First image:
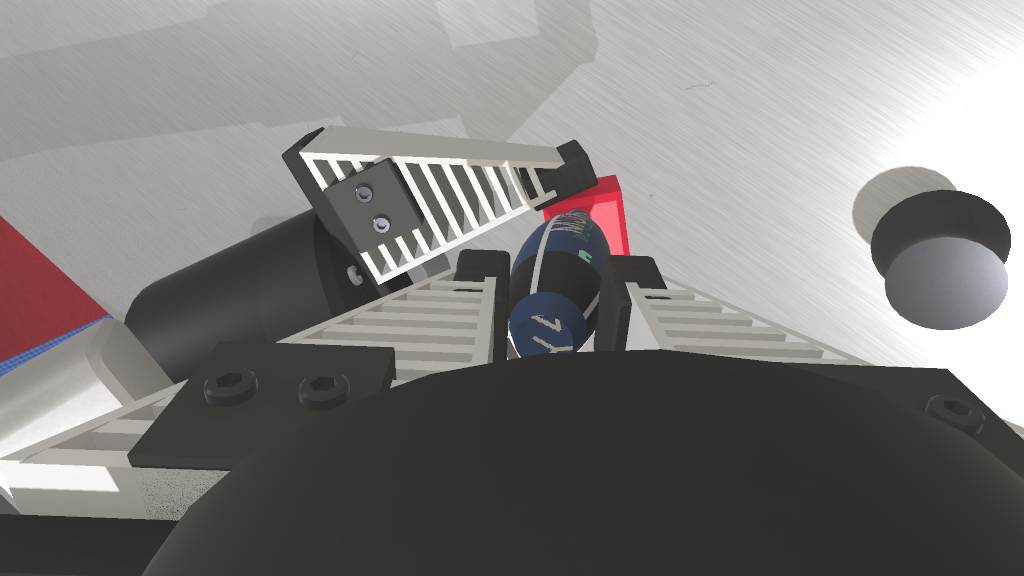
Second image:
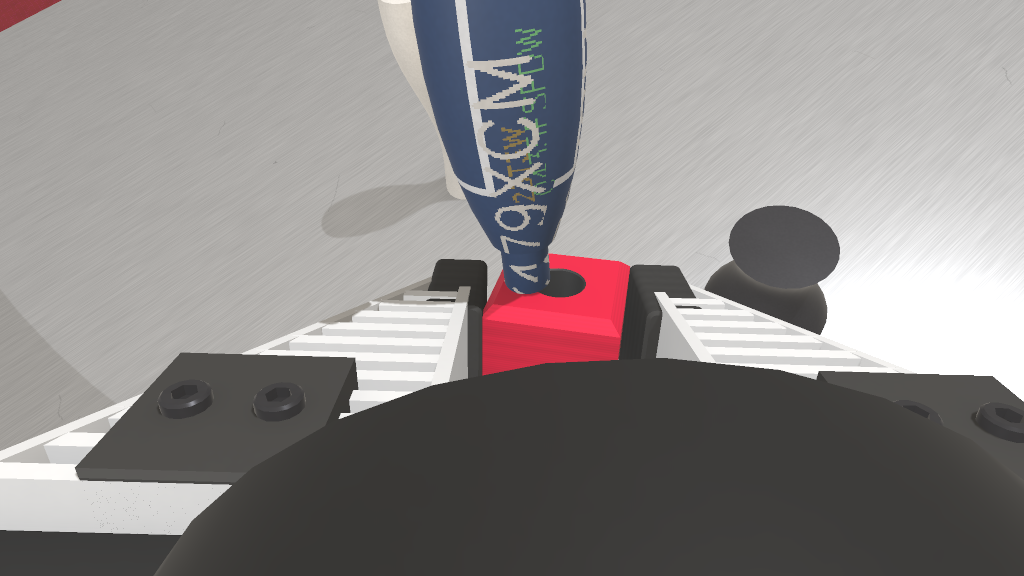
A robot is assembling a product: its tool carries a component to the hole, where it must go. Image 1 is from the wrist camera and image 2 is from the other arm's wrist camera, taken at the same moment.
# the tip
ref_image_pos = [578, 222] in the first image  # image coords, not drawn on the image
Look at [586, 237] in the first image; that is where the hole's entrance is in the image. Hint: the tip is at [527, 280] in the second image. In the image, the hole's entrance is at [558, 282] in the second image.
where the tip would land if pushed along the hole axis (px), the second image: [527, 283]
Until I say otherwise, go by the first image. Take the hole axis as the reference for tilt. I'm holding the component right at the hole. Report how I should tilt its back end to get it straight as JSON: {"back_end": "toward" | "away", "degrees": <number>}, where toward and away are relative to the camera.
{"back_end": "away", "degrees": 4}
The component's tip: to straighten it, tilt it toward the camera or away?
Toward, by 4°.
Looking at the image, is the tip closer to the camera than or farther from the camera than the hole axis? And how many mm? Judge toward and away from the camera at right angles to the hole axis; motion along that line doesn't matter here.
closer, 4 mm
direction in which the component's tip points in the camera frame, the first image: [0.18, -0.39, 0.90]
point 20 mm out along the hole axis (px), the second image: [564, 157]
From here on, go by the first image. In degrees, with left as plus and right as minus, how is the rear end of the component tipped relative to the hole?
+7°
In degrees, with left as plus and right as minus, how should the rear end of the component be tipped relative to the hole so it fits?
-7°
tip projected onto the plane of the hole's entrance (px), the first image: [577, 221]
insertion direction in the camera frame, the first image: [0.05, -0.44, 0.90]
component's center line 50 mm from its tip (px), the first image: [553, 306]
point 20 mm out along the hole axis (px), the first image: [591, 270]
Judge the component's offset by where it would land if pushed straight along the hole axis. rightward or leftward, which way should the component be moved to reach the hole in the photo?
rightward
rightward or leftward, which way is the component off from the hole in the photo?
leftward
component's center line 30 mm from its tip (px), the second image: [507, 86]
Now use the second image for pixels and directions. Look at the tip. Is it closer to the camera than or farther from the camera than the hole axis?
closer
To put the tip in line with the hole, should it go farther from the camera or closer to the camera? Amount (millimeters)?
farther, 1 mm
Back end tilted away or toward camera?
toward
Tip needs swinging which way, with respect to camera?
Toward the camera.
